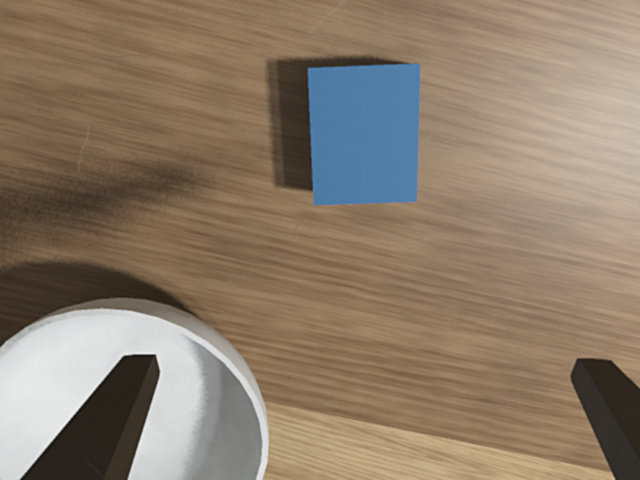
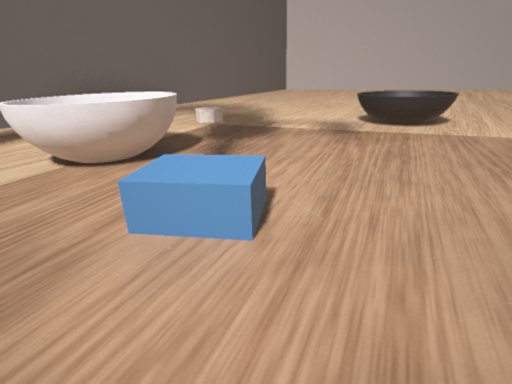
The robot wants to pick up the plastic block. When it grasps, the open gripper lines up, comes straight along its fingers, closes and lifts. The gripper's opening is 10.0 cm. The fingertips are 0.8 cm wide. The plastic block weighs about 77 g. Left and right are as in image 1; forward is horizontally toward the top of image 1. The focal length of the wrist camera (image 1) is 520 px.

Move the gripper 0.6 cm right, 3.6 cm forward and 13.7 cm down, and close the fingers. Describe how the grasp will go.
It's held firmly, and lifts cleanly.

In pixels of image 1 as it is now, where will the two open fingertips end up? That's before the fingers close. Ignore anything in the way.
(252, 134) and (466, 135)

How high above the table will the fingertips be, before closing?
2.4 cm

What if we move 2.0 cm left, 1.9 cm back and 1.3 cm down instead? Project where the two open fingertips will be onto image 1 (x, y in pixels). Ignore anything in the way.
(106, 397) and (467, 401)

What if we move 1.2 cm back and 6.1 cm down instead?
(213, 297) and (491, 299)
